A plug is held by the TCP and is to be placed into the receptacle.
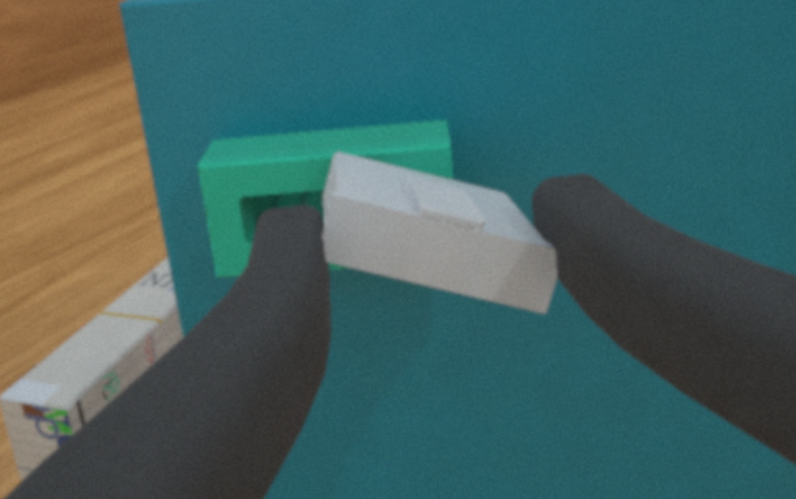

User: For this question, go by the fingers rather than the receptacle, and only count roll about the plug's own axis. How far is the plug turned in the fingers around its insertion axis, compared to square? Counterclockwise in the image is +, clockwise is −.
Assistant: -21°
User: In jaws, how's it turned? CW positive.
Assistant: +21°
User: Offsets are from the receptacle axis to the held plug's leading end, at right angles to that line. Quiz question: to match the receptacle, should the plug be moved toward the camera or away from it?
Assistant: Away from it
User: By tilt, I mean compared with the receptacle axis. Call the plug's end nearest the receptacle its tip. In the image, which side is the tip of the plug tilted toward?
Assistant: Left
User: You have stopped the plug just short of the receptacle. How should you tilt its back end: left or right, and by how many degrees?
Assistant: Left, 5°
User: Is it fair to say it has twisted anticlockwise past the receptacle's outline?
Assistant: No
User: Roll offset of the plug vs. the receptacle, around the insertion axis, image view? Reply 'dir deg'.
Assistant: cw 21
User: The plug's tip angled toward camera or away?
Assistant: away
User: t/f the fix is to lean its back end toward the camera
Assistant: false
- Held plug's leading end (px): (415, 195)
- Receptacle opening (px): (329, 214)
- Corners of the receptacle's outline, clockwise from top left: (238, 196), (416, 182), (420, 231), (245, 244)
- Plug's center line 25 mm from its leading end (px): (441, 255)
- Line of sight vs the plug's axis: 16°
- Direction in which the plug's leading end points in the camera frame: [-0.03, -0.18, 0.98]
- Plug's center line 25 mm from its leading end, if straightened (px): (419, 285)
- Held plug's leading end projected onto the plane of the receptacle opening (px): (415, 192)
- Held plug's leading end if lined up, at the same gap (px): (328, 217)
